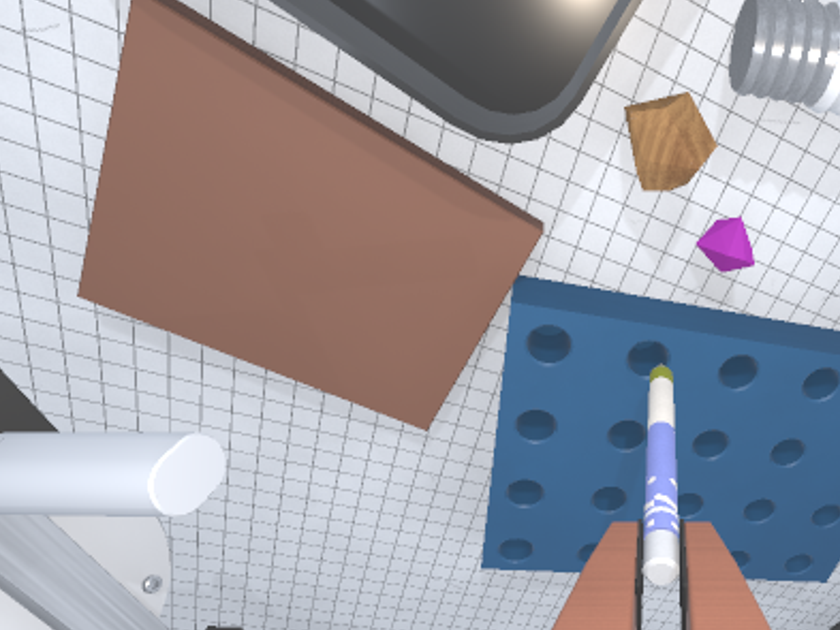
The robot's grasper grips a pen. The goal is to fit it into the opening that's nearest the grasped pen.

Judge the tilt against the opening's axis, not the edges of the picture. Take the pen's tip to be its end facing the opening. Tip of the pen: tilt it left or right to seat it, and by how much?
Left by 7°

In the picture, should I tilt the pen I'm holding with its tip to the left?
Yes

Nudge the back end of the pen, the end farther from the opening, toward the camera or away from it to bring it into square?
Away from it

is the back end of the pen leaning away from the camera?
no

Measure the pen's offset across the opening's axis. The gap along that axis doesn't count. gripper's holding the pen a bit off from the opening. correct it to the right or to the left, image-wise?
to the left
